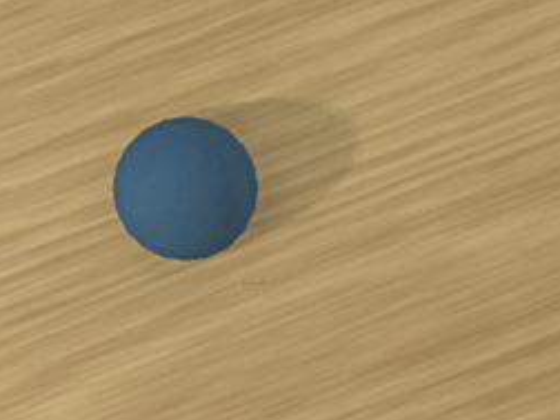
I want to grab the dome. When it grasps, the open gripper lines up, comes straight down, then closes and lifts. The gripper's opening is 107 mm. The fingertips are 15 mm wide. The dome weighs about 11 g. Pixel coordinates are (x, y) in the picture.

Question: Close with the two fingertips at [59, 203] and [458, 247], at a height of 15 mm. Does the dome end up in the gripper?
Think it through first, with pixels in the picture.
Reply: Way in: clear.
The fingers overlap it by 6 mm from their tips.
They meet a corner or a slope.
That's too steep for friction to hold.
Answer: No.
